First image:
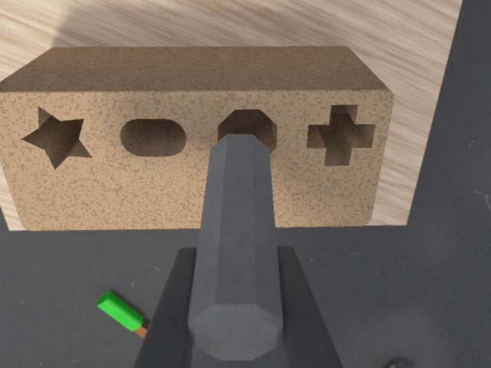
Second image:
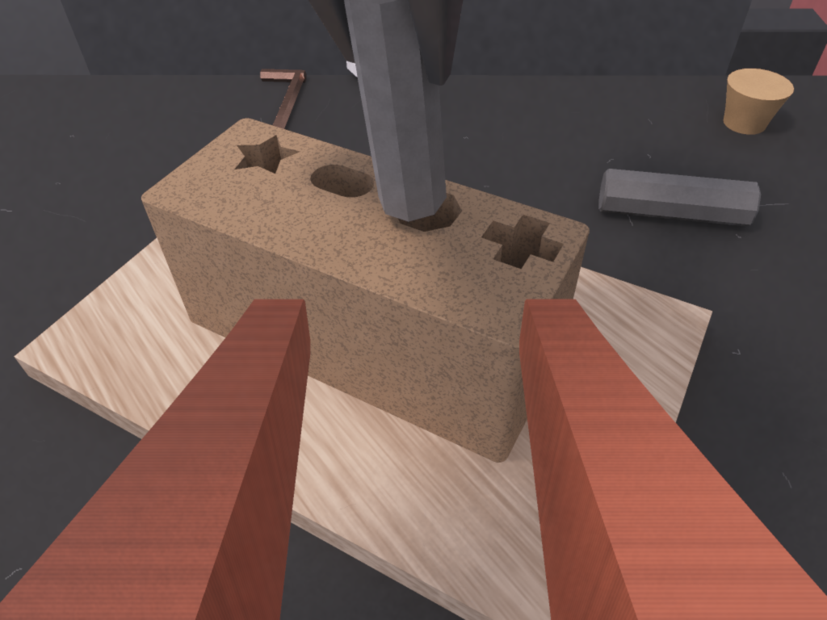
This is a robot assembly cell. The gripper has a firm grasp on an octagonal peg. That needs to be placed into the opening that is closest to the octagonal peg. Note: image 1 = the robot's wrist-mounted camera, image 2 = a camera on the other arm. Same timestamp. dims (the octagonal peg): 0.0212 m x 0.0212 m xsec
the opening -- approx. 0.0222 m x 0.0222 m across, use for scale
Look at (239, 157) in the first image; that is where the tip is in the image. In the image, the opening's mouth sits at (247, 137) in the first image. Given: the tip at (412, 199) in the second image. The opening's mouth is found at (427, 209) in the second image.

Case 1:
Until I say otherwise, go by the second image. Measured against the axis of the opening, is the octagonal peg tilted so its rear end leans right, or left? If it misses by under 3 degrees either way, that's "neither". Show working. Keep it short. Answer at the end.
Tip at (412, 199)
50 mm back along its center line: (396, 65)
If it were straight, that would be at (409, 57)
The difference has a component of 13.2 px left
At about 3.6 px/mm, that's 13.2 / 3.6 = 3.7 mm
Its rear end leans asin(3.7 / 50) = 4° that way, so its tip points right
So: left

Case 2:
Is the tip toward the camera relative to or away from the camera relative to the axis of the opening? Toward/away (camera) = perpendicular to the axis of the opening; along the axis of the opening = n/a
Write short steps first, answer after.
The second image: tip at (412, 199), opening at (427, 209)
The first image: tip at (239, 157), opening at (247, 137)
Let g be the gap along the axis, d the offset away from the second image's camera, and s the offset to the right in the second image
s ≈ -5.0 mm
In the second image it looks 3.0 mm out along the axis: 0.78 g + 0.63 d + 0.01 s = 3.0
In the first image it looks 7.1 mm out along the axis: 0.42 g - 0.82 d - 0.38 s = 7.1
Solving: g = 6.4 mm, d = -3.1 mm
So: toward

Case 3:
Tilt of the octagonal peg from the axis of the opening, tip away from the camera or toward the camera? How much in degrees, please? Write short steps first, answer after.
Tip at (412, 199)
50 mm back along its center line: (396, 65)
If it were straight, that would be at (409, 57)
The difference has a component of 6.5 px toward the camera
At about 1.75 px/mm, that's 6.5 / 1.75 = 3.7 mm
Its rear end leans asin(3.7 / 50) = 4° that way, so its tip points away from the camera
So: away, 4 degrees

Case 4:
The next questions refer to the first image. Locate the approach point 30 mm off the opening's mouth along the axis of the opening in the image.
(250, 177)

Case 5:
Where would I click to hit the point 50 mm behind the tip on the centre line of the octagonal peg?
(237, 258)

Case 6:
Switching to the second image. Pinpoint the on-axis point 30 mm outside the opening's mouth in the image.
(427, 133)

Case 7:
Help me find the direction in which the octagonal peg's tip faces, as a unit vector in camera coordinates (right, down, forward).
[0.09, 0.61, 0.78]

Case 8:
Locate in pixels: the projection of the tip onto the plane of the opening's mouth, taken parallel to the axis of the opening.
(412, 214)

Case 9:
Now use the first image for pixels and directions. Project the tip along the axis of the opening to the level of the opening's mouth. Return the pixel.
(239, 149)
